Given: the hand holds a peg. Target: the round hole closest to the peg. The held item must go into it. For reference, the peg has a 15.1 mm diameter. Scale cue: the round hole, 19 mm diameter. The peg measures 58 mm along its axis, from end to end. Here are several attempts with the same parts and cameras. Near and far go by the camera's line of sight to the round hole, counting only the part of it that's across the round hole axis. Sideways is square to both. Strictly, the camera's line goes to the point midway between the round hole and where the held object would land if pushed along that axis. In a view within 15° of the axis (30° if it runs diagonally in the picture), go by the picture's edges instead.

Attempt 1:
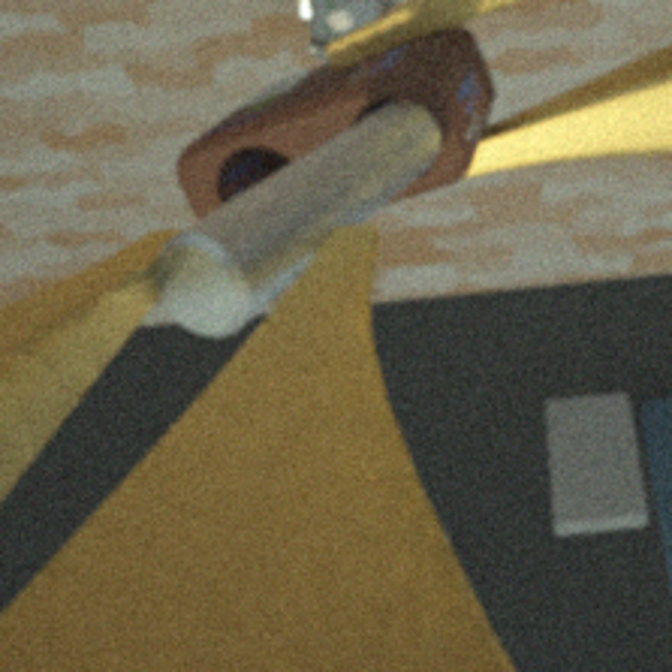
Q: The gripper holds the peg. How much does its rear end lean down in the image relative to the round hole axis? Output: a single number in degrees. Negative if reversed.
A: 0

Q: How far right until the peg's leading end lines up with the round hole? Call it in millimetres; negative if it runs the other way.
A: -3.8

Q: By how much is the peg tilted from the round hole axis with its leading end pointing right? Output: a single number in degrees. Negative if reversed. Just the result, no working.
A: 16

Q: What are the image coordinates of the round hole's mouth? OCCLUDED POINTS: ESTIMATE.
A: [394, 141]

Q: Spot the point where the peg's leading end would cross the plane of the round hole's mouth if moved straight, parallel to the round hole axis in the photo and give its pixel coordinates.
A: [412, 130]

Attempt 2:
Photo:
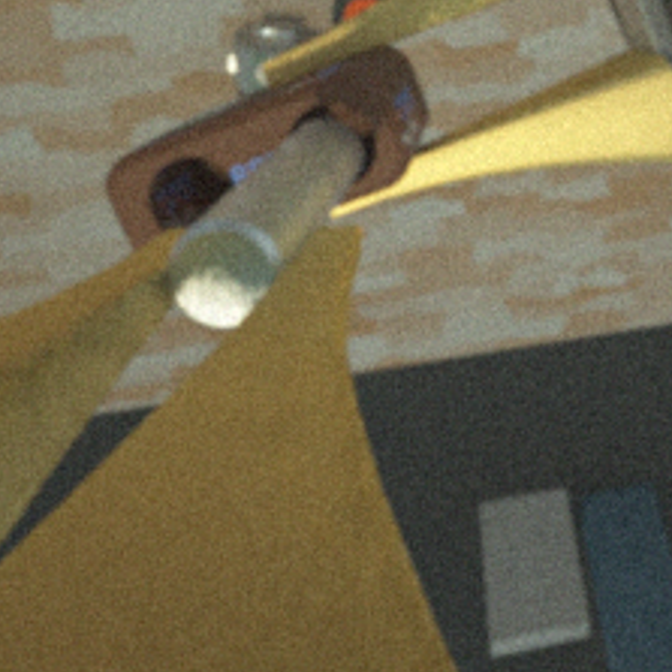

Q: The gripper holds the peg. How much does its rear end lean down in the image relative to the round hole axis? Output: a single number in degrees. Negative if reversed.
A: 0

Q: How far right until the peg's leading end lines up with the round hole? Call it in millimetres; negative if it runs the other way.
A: 0.0

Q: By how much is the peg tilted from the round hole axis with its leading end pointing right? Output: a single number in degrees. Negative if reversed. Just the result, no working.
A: 0

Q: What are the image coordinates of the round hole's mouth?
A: [332, 146]

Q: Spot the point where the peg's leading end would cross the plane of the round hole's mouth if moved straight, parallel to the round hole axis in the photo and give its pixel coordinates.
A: [332, 146]

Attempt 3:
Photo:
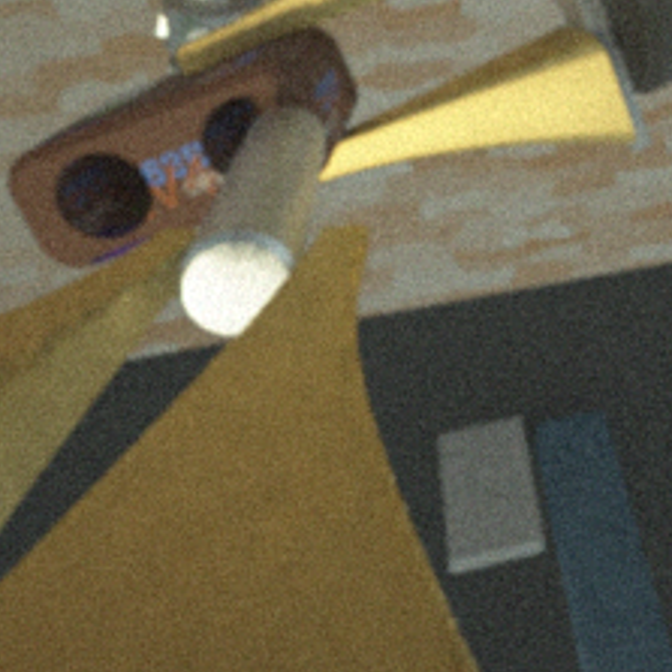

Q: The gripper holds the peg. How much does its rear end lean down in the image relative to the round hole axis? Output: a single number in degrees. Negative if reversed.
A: 0

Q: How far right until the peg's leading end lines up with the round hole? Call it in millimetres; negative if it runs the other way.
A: -8.2

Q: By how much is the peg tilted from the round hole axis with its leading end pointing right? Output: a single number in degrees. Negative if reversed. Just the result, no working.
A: -6

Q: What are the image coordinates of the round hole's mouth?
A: [248, 139]

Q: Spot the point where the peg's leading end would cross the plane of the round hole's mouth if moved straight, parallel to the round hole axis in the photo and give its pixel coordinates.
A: [290, 136]

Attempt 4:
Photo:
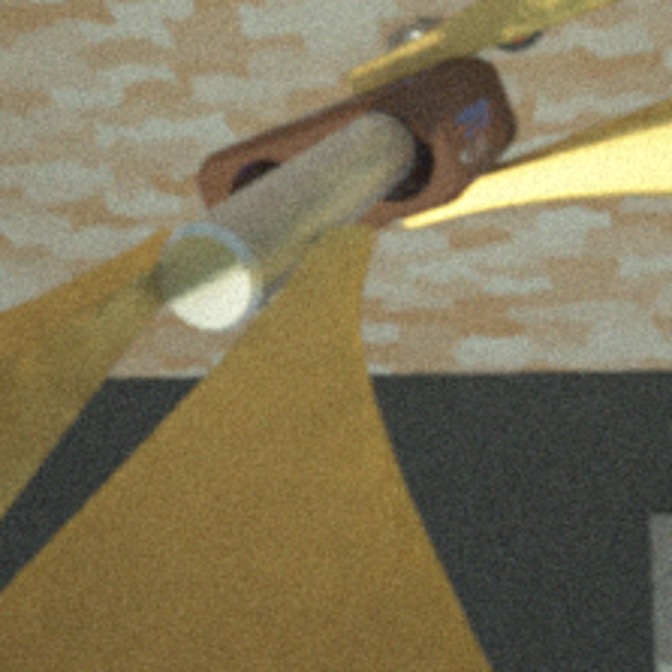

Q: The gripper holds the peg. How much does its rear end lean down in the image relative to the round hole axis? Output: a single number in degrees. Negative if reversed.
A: 2

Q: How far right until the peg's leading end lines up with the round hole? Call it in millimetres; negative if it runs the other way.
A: 0.8

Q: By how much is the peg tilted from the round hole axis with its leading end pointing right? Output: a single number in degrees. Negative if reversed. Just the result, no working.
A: -1

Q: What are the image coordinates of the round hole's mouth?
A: [392, 159]

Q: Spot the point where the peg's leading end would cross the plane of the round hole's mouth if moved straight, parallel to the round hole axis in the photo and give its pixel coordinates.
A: [388, 143]

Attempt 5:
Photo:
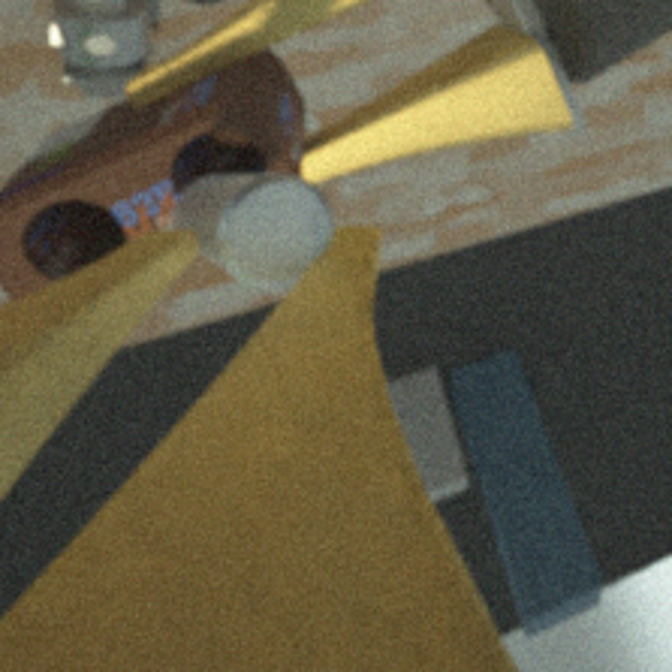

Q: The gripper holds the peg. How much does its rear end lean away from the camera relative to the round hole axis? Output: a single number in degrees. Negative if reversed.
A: -27

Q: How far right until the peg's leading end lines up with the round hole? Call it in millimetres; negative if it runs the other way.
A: -1.3

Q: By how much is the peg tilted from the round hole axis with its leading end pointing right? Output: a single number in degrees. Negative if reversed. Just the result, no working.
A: -8

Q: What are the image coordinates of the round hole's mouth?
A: [219, 172]

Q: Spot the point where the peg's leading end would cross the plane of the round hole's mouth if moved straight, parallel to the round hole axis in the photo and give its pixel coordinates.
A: [222, 186]

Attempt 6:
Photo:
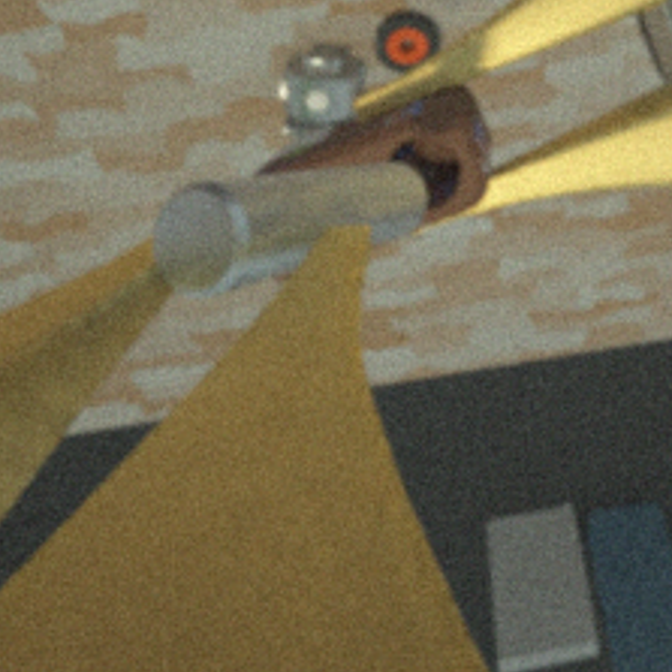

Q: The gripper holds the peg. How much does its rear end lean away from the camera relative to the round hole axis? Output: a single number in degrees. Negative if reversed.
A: -5

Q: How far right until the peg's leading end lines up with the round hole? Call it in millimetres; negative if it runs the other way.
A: 3.8

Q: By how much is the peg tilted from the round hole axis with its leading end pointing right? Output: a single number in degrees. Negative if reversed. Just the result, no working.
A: 22

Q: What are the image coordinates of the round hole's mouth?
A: [423, 174]

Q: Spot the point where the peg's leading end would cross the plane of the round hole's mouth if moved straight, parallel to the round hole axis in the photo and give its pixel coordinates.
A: [413, 157]

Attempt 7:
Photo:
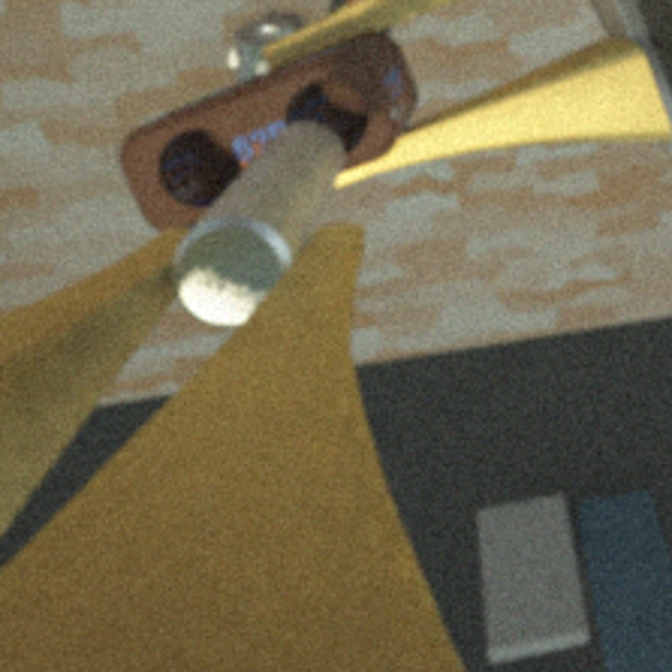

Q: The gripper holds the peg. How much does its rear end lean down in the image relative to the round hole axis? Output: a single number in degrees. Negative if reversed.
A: 0

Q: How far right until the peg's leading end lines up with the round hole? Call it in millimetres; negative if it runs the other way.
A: -0.7

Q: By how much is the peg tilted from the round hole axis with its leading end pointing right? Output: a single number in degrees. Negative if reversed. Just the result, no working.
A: -5

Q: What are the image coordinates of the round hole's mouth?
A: [326, 120]

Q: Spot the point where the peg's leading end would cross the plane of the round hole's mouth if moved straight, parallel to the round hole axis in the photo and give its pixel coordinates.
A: [329, 133]

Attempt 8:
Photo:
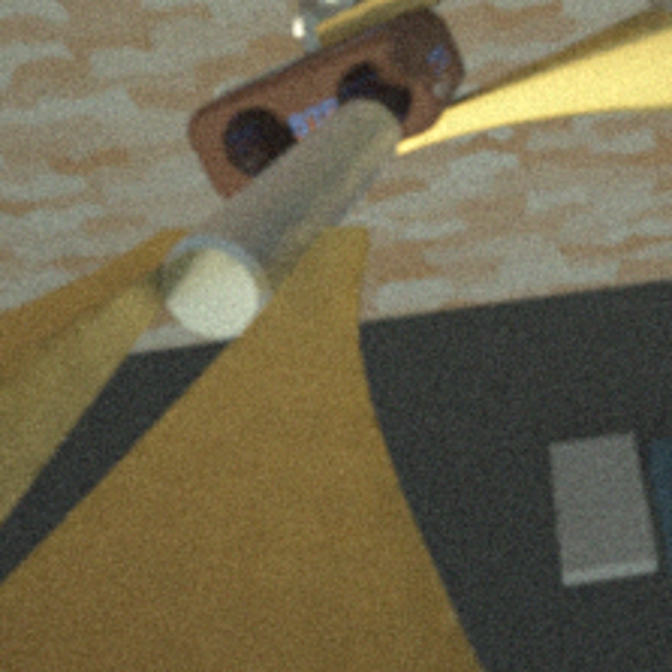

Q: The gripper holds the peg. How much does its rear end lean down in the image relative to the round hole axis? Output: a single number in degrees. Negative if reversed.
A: 3

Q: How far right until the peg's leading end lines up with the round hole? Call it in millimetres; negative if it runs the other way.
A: -6.0

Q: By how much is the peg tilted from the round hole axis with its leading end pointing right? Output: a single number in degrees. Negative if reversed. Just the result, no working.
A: 5

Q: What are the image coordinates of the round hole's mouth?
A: [374, 97]

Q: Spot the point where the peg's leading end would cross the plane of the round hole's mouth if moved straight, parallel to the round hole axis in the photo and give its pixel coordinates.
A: [398, 96]
